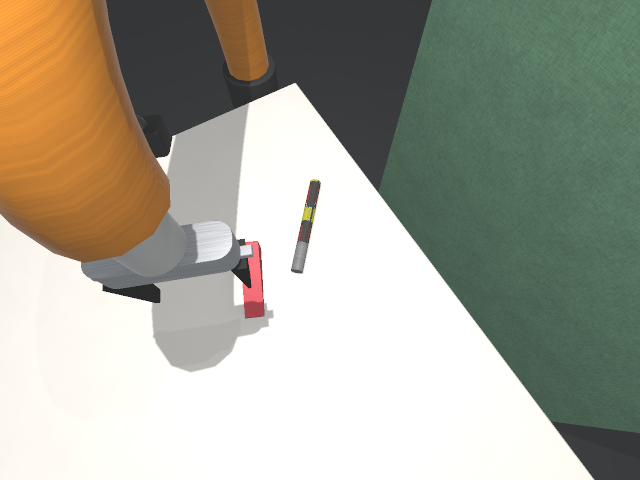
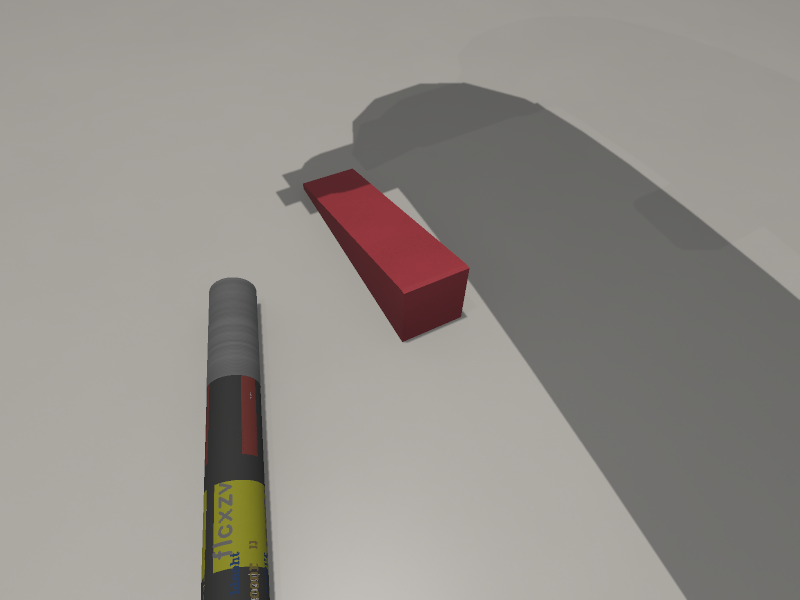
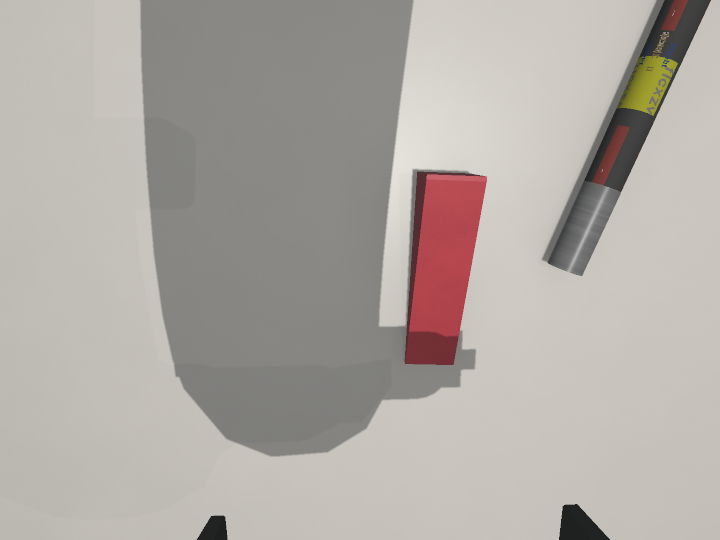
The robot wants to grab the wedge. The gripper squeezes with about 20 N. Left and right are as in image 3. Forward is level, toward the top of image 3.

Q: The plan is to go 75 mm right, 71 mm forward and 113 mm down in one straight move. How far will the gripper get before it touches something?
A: About 129 mm
